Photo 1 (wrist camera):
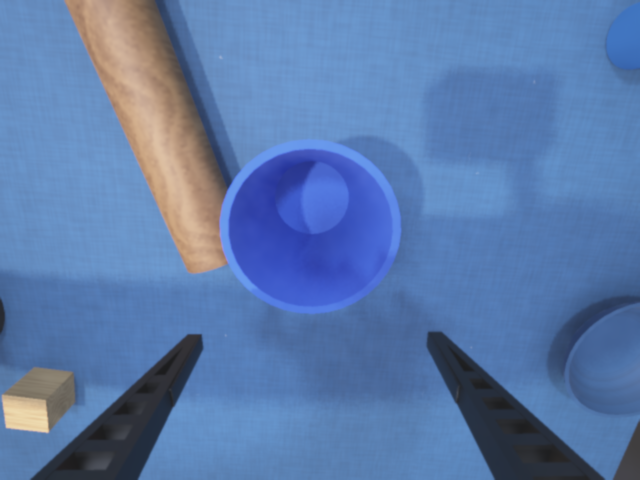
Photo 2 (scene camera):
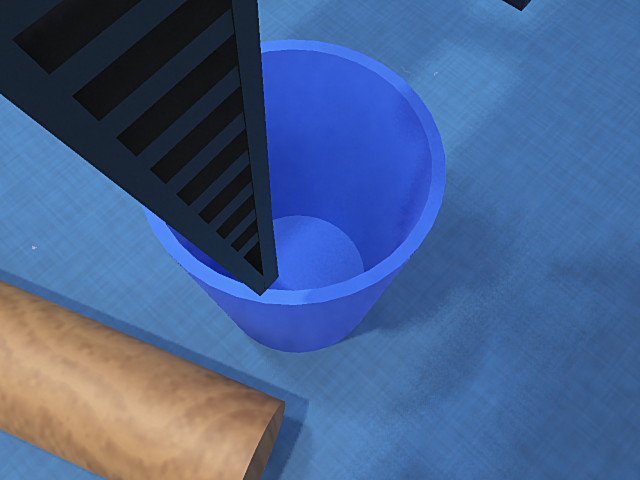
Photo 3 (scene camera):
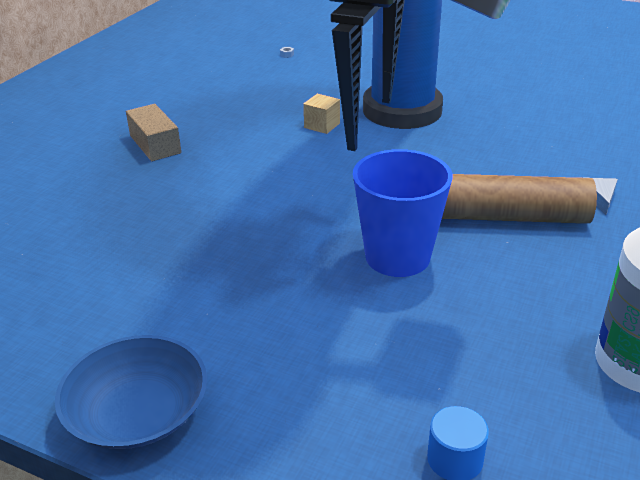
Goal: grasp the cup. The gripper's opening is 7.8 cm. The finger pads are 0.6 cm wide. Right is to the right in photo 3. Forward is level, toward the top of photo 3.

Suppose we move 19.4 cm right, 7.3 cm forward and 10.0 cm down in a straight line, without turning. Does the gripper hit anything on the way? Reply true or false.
true
